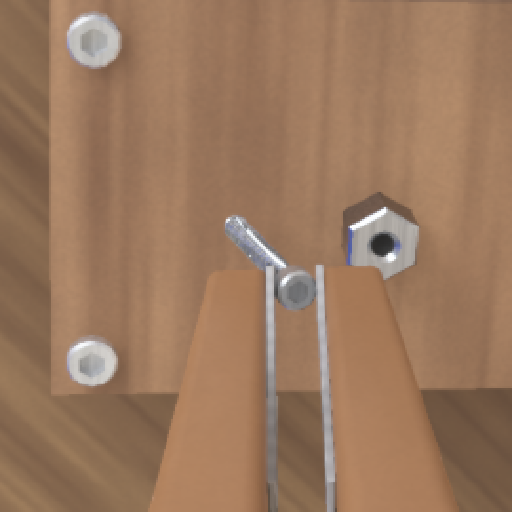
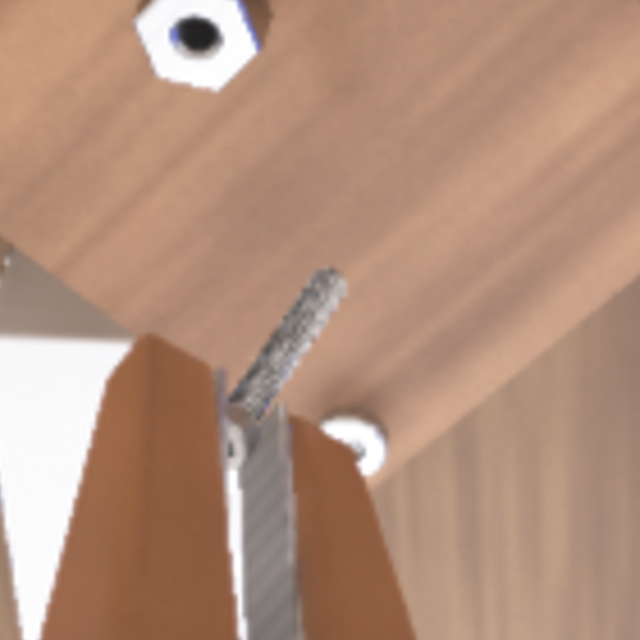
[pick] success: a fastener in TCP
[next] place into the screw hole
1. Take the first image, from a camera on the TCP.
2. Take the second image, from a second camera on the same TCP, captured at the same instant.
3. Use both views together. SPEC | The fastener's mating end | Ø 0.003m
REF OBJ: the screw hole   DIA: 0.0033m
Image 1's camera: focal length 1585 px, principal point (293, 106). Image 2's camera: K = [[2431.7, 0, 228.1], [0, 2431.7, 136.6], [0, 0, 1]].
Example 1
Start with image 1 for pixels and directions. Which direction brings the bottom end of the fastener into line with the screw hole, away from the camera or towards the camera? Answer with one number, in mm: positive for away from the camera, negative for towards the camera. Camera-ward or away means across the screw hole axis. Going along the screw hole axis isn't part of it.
12.3
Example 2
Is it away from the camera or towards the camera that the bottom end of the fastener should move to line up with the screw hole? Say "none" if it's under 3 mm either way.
away
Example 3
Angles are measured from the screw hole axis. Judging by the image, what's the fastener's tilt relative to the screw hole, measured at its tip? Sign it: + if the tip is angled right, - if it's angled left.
-13°
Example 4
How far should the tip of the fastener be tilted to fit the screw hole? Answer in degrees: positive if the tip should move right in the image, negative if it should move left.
+13°
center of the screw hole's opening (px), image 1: (383, 247)
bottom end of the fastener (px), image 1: (235, 226)
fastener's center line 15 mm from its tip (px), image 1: (272, 265)
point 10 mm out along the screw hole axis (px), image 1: (397, 278)
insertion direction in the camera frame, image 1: [-0.11, -0.32, 0.94]
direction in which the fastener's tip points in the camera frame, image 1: [-0.32, -0.23, 0.92]
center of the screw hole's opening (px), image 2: (196, 38)
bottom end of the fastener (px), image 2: (330, 282)
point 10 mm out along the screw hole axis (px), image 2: (173, 104)
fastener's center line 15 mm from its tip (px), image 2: (263, 379)
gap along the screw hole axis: 7.1 mm
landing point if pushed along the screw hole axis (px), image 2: (340, 232)
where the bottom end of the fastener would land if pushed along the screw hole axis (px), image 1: (230, 204)
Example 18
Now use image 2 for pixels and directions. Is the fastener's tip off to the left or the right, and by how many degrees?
The right, 13°
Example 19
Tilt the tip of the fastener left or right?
Left
